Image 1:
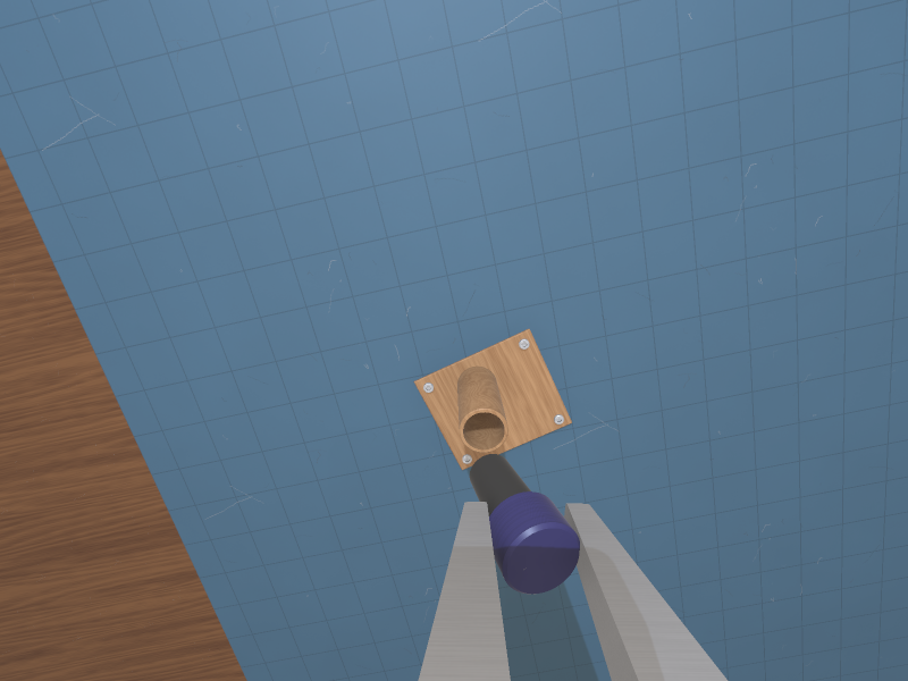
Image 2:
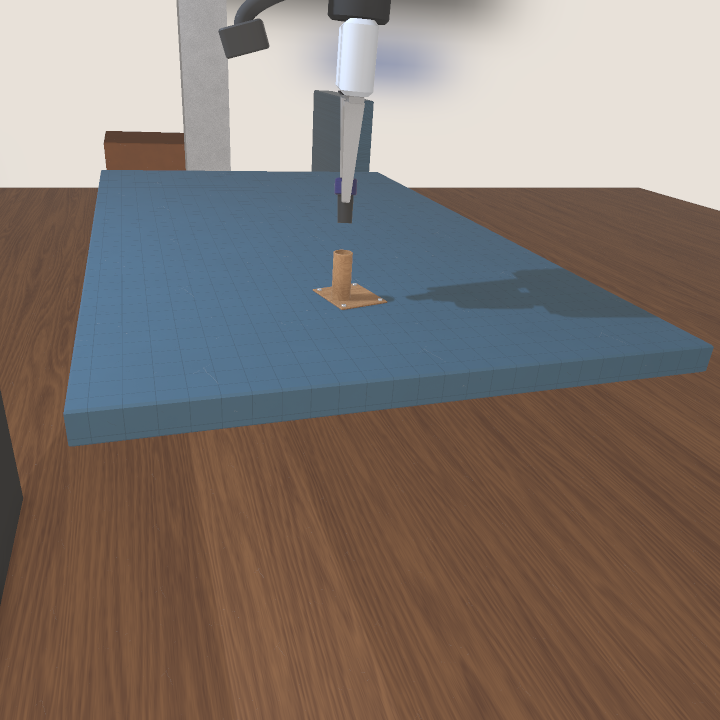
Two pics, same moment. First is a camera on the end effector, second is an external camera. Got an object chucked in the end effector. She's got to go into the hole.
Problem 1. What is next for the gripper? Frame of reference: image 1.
Swing the object's rear end 14 degrees left and 2 degrees closer to the camera, pivoting on its leading end. Then slide it straight in.
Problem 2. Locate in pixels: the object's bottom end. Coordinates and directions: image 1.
(489, 472)
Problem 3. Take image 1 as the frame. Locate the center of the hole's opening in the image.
(483, 431)
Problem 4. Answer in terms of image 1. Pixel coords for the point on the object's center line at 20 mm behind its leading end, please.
(511, 508)
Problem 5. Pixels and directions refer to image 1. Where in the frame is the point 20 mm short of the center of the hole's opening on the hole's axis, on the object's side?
(487, 457)
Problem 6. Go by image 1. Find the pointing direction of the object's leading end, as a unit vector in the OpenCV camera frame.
[-0.26, -0.28, 0.92]
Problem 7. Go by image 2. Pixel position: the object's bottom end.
(344, 223)
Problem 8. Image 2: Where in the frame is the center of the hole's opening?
(343, 252)
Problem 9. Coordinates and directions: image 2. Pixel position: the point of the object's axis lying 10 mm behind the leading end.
(345, 212)
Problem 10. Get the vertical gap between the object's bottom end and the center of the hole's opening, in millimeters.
30
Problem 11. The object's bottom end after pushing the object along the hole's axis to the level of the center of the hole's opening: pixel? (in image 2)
(343, 252)
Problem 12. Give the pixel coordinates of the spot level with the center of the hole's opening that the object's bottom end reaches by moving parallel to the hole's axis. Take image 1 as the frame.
(483, 431)
